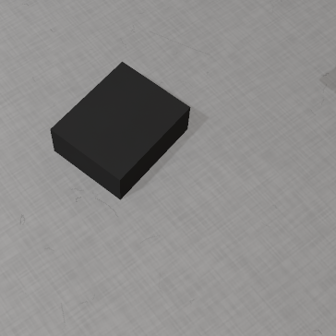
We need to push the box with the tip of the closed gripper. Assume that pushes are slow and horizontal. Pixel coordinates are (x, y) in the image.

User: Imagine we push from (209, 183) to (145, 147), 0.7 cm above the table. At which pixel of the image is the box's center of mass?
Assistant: (121, 129)

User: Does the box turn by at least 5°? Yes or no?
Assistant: No
